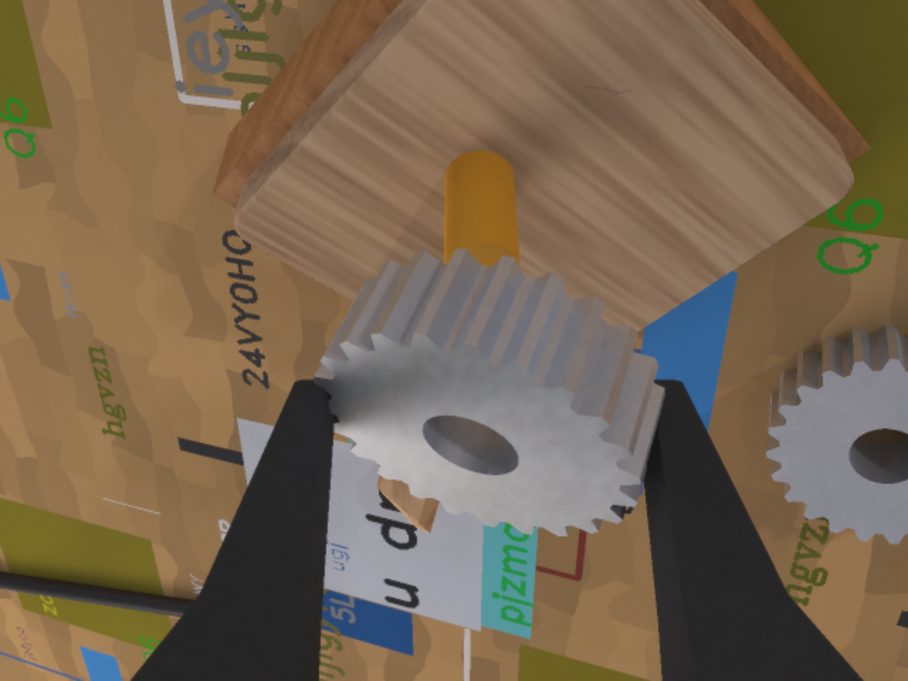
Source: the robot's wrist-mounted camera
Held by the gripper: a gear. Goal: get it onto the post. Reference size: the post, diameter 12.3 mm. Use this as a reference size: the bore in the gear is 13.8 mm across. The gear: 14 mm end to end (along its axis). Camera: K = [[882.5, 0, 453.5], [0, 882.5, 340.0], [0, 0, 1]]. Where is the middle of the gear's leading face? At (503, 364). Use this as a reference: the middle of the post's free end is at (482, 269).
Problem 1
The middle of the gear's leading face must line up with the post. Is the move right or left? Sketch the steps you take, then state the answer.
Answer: Leading end at (503, 364), post at (482, 269)
Gap along the axis ≈ 21.2 mm
Pushed straight on, it lands at (498, 262)
Its miss has a component of 16.8 px right
Scale that way ≈ 6.26 px/mm
Offset = 16.8 / 6.26 = 2.7 mm
So: left

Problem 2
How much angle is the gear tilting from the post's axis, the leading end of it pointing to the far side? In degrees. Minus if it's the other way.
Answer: -3

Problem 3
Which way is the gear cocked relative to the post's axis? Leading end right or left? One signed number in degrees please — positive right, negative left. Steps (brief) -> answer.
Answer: Leading end at (503, 364)
10 mm back along its center line: (480, 421)
If it were straight, that would be at (506, 421)
The difference has a component of 25.9 px left
At about 7.33 px/mm, that's 25.9 / 7.33 = 3.5 mm
Its rear end leans asin(3.5 / 10) = 20° that way, so its leading end points right
So: 20

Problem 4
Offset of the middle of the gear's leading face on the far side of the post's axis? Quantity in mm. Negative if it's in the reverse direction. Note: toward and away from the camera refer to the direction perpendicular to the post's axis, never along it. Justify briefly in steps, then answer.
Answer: Leading end at (503, 364), post at (482, 269)
Gap along the axis ≈ 21.2 mm
Pushed straight on, it lands at (498, 262)
Its miss has a component of 7.1 px to the near side
Scale that way ≈ 4.5 px/mm
Offset = 7.1 / 4.5 = 1.6 mm
So: -1.6

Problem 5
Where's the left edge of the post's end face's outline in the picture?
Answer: (444, 271)

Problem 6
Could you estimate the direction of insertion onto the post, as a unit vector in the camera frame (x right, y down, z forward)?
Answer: [0.00, -0.75, 0.66]

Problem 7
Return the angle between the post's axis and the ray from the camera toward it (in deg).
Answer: 44 deg

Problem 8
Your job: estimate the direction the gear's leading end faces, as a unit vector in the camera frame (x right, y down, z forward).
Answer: [0.35, -0.76, 0.56]

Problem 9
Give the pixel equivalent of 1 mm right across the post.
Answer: 6.2
